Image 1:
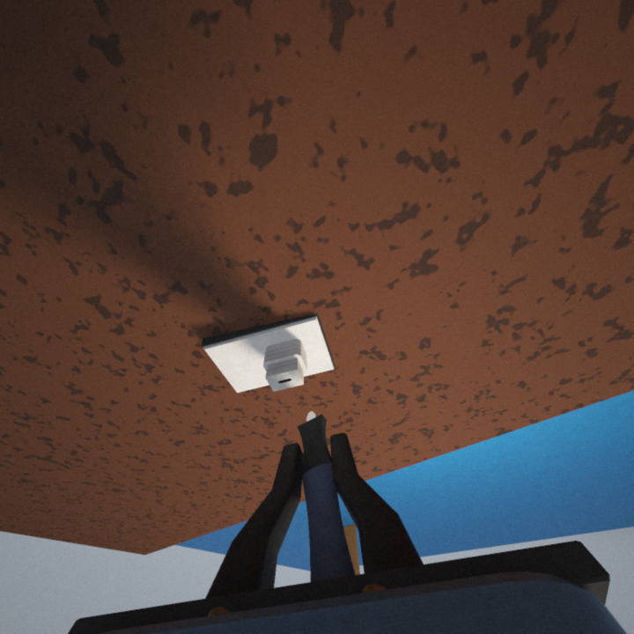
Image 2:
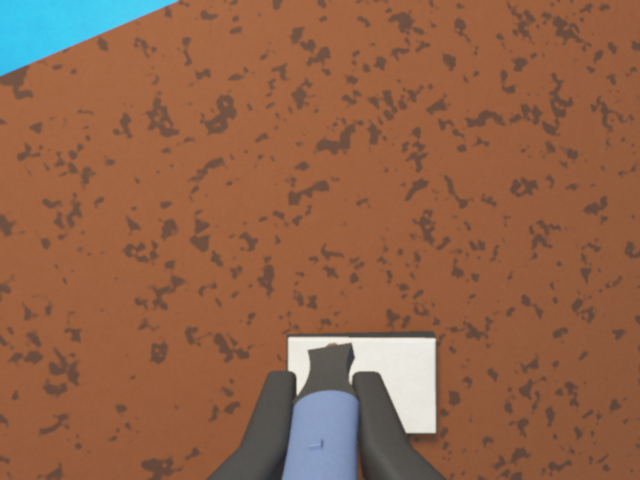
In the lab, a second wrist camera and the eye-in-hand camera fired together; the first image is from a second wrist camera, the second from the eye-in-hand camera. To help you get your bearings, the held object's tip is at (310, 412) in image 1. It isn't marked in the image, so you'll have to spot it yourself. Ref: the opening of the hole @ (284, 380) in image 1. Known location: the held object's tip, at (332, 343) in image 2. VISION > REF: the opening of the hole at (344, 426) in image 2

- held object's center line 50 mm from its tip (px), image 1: (326, 532)
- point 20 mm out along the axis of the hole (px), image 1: (282, 420)
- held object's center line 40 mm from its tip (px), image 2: (322, 444)
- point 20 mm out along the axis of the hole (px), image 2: (352, 478)
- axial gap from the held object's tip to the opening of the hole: 0.3 mm
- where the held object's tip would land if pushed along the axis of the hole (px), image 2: (331, 343)
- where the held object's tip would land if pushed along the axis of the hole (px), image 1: (310, 411)
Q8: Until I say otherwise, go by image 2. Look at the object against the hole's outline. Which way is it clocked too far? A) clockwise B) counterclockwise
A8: B
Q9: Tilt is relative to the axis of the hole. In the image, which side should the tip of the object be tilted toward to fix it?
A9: Left
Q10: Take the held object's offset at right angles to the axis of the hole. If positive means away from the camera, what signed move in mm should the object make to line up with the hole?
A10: +28.0 mm
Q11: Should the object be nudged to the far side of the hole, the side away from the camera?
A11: Yes
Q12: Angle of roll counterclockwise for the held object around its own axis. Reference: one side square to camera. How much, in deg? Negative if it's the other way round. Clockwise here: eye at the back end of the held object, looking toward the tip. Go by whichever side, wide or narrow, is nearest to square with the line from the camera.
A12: 17
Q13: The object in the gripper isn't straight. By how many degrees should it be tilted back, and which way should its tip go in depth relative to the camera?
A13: 6°, tip away from the camera
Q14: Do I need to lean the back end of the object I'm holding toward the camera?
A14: Yes.
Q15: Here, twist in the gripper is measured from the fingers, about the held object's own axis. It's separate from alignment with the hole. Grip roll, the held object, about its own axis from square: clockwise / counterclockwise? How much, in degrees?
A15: counterclockwise, 13°
